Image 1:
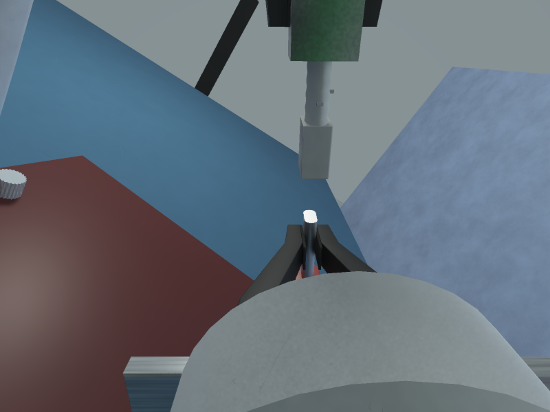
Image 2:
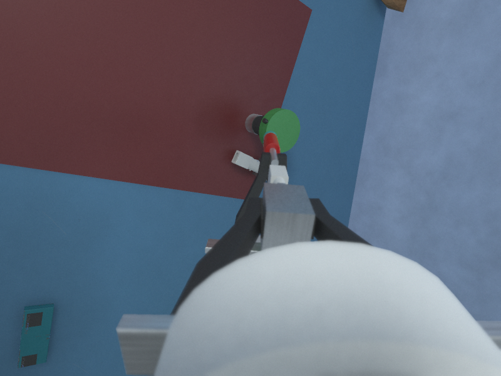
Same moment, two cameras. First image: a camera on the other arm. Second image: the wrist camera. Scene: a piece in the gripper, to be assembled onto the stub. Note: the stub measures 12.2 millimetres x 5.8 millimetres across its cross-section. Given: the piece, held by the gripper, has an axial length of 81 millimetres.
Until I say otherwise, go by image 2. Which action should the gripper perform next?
It's lined up and straight, so push it straight on.
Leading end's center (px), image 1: [312, 171]
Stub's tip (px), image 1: [310, 216]
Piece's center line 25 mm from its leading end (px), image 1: [316, 113]
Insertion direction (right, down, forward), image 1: [0.00, 0.88, 0.47]
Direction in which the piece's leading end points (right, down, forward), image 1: [-0.01, 0.88, 0.47]
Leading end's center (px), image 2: [276, 176]
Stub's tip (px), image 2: [274, 166]
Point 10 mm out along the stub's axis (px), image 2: [275, 171]
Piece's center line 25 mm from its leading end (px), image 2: [278, 190]
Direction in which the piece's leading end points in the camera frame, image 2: [0.01, -0.39, 0.92]
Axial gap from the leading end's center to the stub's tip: 23 mm
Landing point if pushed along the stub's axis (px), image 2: [274, 166]
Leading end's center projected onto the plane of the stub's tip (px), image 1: [310, 216]
